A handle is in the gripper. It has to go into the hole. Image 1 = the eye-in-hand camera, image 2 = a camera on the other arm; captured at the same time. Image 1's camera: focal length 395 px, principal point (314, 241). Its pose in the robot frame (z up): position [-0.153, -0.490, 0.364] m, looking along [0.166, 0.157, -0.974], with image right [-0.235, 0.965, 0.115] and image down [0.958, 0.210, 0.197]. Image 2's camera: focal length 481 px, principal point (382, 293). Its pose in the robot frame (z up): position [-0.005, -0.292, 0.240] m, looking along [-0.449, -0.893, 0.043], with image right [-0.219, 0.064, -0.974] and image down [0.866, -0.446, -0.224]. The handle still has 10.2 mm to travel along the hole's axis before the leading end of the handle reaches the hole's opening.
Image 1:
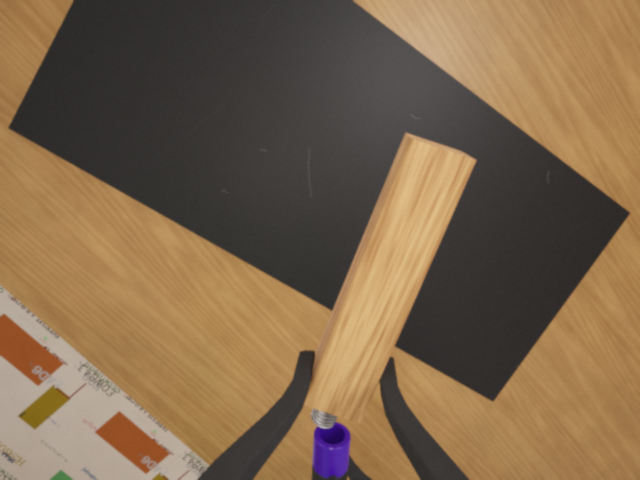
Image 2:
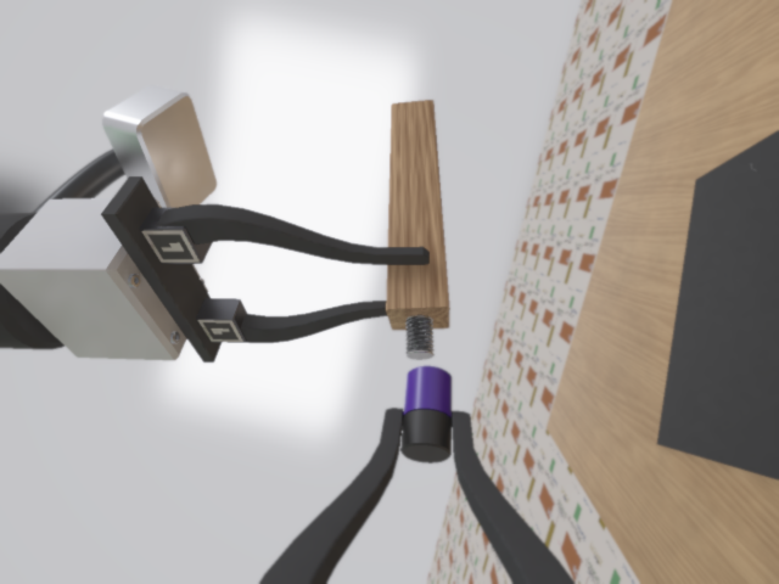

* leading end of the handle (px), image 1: (322, 418)
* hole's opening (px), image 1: (332, 434)
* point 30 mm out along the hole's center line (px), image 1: (336, 369)
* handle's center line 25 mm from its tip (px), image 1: (343, 369)
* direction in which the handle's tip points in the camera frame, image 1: [-0.30, 0.88, 0.37]
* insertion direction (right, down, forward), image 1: [-0.04, 0.96, 0.29]
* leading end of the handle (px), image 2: (420, 356)
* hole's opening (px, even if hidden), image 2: (429, 376)
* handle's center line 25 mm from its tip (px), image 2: (418, 290)
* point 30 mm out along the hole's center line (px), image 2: (432, 304)
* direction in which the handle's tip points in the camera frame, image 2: [-0.01, 0.91, -0.41]
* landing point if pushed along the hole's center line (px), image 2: (418, 382)
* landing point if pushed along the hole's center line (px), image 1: (321, 440)
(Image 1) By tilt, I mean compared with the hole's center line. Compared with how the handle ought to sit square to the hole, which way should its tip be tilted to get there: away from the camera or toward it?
Toward it
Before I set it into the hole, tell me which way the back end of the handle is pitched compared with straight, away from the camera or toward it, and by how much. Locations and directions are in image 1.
Toward the camera by 4°
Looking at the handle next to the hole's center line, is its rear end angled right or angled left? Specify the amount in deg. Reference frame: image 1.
15° right
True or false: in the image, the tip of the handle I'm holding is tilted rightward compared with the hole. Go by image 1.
False
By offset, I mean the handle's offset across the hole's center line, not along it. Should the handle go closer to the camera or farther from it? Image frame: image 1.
Farther
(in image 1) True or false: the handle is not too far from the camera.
True
